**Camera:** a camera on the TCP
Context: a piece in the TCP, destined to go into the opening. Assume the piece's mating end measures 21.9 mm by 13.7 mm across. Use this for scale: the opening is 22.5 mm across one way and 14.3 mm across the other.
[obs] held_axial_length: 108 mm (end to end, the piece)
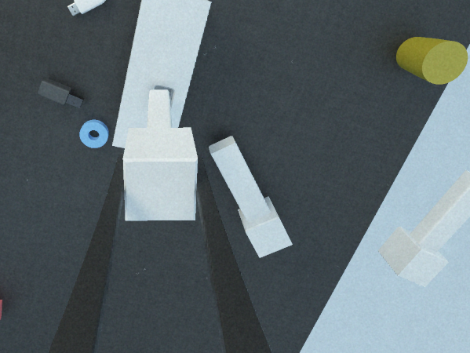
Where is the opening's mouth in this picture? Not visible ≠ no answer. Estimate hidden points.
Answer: (161, 102)
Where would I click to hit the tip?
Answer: (159, 104)
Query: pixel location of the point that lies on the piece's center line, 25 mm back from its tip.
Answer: (159, 117)
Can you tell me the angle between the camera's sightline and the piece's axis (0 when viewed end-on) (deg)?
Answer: 19.9
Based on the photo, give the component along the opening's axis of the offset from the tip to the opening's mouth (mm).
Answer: 7
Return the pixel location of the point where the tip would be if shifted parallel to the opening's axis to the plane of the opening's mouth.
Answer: (159, 101)
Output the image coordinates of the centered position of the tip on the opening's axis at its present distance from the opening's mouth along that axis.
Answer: (161, 105)
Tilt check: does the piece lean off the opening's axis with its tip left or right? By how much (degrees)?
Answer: 0.3° left
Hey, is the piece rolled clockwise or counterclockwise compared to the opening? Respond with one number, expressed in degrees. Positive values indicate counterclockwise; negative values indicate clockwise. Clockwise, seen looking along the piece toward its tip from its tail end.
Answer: 12.8
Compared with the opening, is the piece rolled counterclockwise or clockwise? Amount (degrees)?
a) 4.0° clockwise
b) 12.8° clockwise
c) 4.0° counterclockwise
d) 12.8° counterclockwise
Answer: d
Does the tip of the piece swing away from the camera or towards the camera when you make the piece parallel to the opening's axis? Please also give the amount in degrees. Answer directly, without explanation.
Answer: 0.1° away
